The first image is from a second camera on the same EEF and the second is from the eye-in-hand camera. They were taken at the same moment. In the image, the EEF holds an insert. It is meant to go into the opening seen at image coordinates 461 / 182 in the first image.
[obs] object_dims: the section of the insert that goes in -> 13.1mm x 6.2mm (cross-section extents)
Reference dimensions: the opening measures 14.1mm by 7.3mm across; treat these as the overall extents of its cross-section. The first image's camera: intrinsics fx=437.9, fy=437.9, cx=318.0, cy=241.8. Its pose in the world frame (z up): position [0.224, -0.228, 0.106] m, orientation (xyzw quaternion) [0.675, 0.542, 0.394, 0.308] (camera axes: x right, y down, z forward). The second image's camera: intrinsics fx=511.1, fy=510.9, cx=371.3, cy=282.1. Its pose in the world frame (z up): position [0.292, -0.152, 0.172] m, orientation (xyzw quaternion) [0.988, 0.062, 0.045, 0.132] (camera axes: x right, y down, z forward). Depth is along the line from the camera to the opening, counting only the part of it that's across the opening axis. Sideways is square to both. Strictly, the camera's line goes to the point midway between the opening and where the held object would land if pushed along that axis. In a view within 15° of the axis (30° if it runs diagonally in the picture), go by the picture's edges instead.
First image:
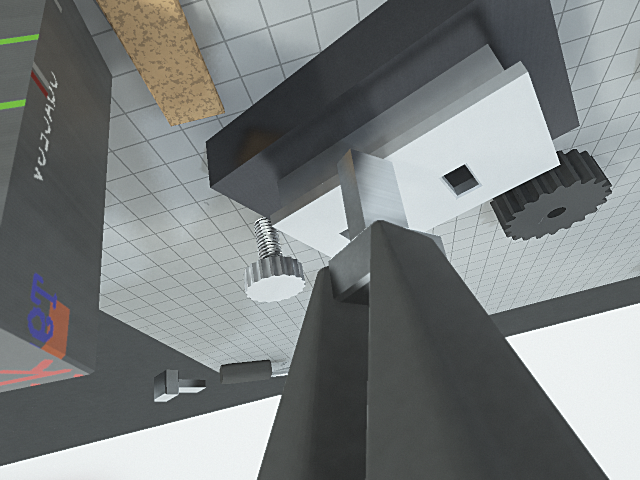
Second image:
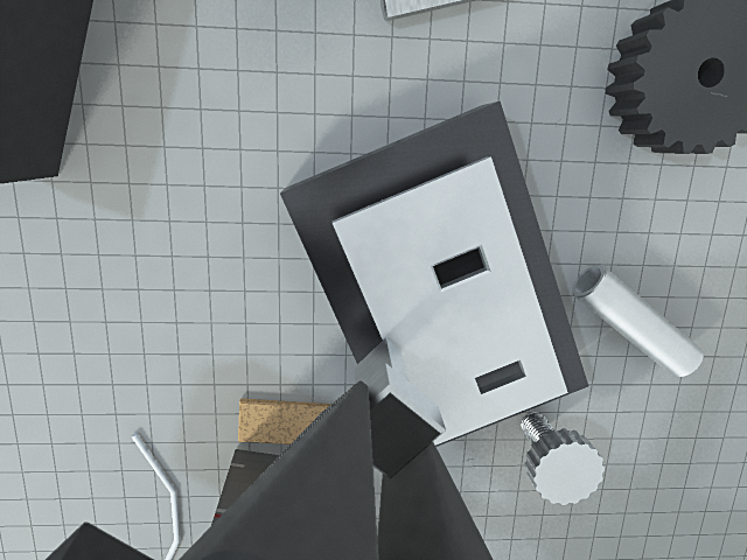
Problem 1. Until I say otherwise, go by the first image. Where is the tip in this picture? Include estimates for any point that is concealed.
(364, 162)
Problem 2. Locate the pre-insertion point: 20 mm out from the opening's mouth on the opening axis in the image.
(487, 239)
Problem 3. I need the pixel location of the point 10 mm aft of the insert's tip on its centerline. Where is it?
(371, 194)
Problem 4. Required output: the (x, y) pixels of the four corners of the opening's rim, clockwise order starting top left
(441, 178), (465, 165), (480, 186), (457, 197)
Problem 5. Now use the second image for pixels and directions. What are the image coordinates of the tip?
(377, 358)
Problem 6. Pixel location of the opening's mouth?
(460, 268)
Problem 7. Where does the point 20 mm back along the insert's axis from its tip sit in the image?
(384, 397)
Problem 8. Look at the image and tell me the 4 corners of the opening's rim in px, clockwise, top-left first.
(433, 266), (480, 247), (488, 270), (441, 289)
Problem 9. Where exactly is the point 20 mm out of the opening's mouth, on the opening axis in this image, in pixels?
(480, 288)
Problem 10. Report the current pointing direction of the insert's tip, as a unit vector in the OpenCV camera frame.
[-0.07, -0.35, 0.93]
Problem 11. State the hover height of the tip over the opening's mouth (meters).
0.001
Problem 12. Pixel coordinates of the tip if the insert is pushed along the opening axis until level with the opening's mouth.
(377, 357)
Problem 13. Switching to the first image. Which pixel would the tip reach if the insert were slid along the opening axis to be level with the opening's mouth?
(363, 160)
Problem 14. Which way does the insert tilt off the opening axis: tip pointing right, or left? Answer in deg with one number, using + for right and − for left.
5
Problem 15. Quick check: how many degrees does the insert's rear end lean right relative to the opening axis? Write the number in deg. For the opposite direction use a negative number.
-5
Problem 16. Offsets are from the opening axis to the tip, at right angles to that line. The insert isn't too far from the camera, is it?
No, it isn't.
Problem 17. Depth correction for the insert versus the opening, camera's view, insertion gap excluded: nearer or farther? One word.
farther
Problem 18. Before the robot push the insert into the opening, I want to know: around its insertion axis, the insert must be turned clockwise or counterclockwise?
Clockwise
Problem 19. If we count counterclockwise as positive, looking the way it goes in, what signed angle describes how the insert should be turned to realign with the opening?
-24°
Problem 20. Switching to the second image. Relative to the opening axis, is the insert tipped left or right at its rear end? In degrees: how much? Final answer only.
2 degrees left
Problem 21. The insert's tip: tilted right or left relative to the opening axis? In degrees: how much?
2 degrees right
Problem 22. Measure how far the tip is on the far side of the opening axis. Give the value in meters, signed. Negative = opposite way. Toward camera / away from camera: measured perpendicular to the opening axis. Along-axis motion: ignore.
0.013
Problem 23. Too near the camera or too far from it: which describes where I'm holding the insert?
Too far from it.
